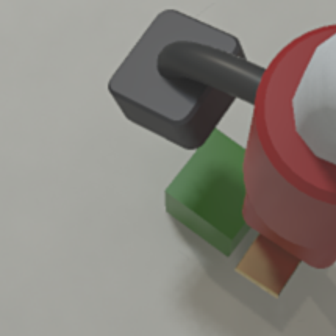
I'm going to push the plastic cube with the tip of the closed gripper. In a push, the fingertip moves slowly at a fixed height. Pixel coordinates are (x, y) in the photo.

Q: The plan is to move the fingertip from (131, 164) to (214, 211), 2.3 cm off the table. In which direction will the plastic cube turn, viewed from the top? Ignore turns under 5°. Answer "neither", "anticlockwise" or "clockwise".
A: anticlockwise
